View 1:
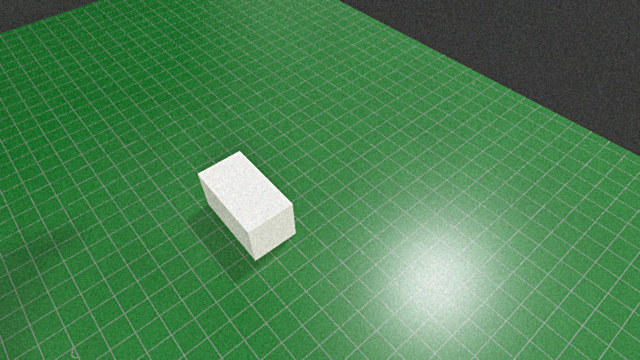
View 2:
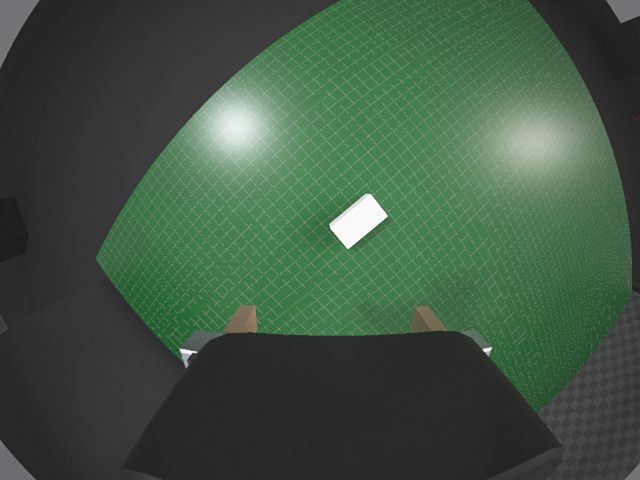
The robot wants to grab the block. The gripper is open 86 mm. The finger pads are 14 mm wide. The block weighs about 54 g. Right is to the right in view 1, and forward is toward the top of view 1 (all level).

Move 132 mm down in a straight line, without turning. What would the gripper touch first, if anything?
Nothing
